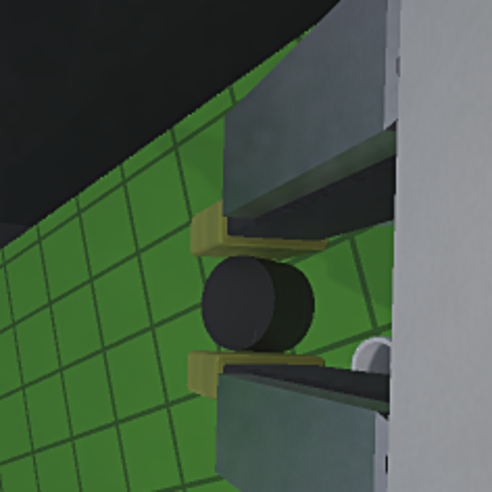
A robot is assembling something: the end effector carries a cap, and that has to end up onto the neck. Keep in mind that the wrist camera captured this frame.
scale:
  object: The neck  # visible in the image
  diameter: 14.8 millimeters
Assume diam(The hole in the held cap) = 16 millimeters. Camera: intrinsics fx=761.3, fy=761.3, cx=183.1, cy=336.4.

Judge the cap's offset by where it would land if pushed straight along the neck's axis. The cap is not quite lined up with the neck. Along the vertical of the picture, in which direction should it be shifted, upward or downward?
Downward
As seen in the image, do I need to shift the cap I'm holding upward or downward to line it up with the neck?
downward
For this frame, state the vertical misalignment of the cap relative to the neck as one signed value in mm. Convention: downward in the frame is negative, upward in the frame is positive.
+13.1 mm
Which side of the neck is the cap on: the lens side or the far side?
the far side
